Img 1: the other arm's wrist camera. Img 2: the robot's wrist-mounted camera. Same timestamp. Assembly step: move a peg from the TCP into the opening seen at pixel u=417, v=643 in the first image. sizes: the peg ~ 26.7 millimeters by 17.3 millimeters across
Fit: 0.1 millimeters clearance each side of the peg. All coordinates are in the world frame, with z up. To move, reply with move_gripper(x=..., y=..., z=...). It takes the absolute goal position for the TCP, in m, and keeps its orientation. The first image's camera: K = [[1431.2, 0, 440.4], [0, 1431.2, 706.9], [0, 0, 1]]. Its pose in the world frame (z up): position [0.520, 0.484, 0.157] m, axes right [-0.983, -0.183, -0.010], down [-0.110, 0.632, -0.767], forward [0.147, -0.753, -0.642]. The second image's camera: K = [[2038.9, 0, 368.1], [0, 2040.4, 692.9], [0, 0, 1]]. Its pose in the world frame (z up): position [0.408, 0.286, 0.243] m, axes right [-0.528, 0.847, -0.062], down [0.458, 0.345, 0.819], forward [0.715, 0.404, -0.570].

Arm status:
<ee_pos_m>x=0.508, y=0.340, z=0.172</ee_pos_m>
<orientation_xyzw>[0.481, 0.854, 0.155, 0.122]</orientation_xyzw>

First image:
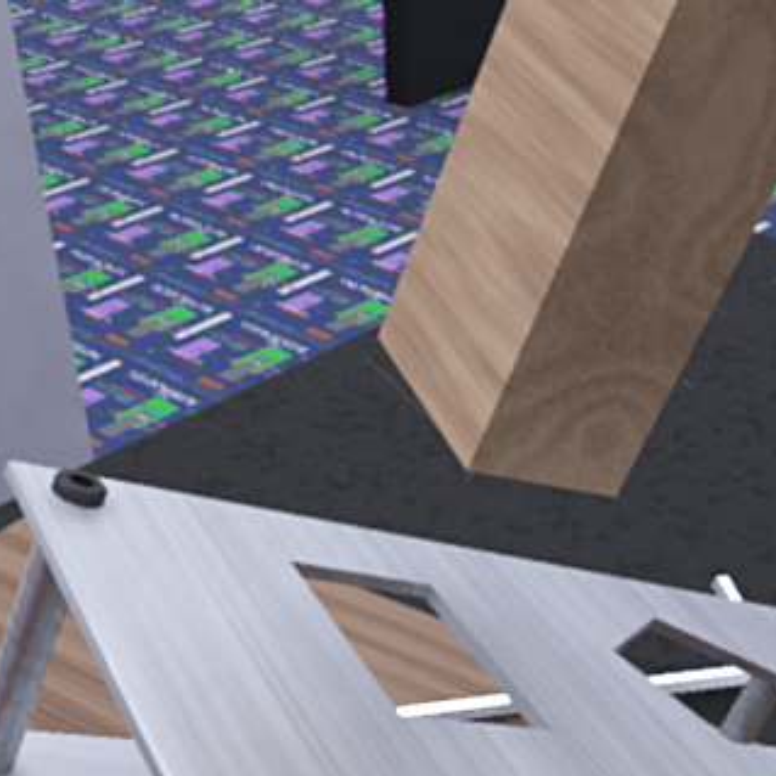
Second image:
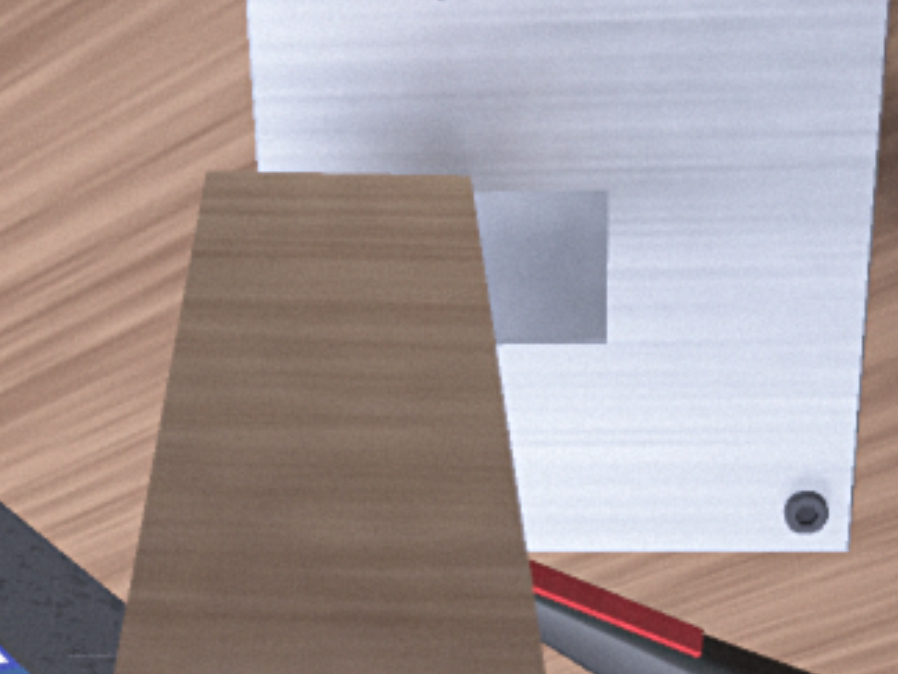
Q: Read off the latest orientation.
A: [0.481, 0.854, 0.155, 0.122]
